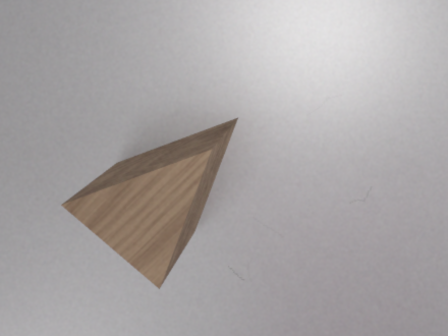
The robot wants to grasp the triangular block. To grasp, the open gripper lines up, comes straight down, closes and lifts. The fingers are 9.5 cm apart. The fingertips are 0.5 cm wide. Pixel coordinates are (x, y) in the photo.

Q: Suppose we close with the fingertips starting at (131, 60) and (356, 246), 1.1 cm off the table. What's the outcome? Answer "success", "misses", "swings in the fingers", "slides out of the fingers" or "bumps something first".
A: success
